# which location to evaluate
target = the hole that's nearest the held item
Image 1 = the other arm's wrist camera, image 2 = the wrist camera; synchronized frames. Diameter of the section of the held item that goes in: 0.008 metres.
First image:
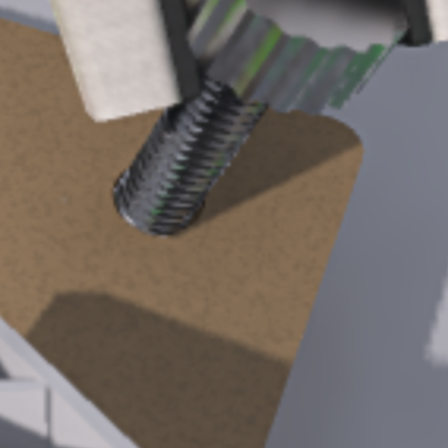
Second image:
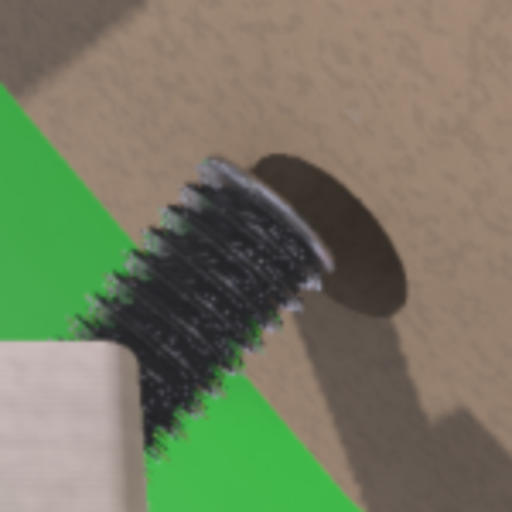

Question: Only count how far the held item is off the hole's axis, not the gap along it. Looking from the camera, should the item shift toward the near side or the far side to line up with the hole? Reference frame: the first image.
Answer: Far side

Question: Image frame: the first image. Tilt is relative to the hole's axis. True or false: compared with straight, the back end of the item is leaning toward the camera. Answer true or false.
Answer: false

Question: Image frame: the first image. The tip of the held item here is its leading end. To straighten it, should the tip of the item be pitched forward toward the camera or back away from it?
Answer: The tip should be pitched back away from the camera.

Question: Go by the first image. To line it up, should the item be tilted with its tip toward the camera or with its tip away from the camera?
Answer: Tilt it 6° with its tip away from the camera.

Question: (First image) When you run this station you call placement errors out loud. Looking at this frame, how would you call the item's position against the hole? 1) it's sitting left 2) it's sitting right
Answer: 1

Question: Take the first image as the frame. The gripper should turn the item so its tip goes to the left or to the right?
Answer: So the tip goes to the right.

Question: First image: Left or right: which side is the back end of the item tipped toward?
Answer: Right
